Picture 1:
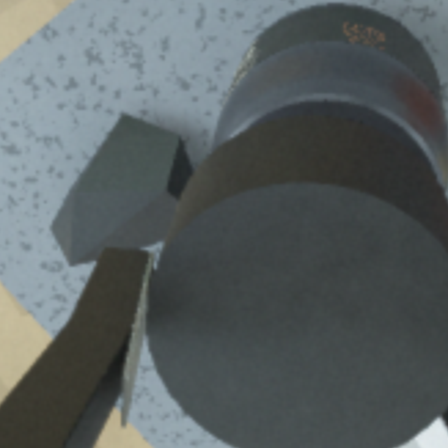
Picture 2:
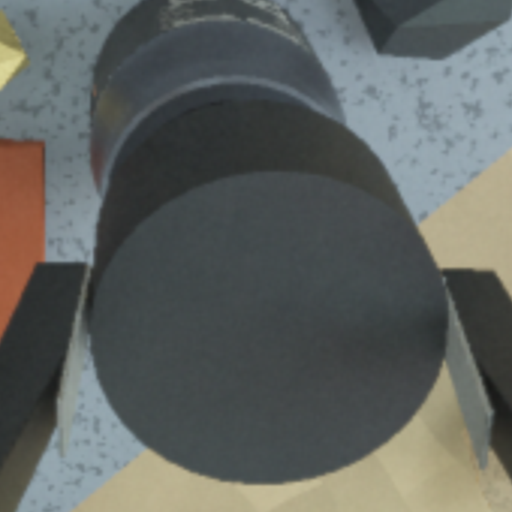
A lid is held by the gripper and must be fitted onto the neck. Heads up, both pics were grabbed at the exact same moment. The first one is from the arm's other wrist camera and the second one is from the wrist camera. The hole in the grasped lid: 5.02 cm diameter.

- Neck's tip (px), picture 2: (230, 200)
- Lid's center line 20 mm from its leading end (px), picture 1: (308, 298)
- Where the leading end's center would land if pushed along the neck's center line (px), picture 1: (317, 206)
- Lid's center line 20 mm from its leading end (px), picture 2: (261, 300)
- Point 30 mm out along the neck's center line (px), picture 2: (247, 273)
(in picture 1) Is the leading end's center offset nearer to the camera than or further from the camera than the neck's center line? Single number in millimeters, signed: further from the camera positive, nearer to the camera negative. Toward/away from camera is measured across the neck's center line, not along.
-0.1
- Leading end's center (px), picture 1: (312, 247)
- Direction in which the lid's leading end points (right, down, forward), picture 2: [0.00, -0.37, 0.93]
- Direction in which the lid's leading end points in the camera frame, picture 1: [0.15, -0.38, 0.91]
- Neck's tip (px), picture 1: (324, 207)
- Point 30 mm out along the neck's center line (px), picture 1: (317, 275)
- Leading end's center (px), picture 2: (249, 245)
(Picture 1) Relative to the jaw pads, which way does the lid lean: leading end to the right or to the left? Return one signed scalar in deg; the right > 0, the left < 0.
+4.2
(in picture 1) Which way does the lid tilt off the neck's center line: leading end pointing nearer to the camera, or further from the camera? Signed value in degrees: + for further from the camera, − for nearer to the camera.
0.0
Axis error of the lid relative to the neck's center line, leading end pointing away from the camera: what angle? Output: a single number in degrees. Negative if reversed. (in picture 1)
0.0
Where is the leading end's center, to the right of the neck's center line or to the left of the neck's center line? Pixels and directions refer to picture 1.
Left
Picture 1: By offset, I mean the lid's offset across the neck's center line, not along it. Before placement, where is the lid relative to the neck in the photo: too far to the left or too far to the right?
It's too far to the left.
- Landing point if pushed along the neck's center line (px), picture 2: (238, 201)
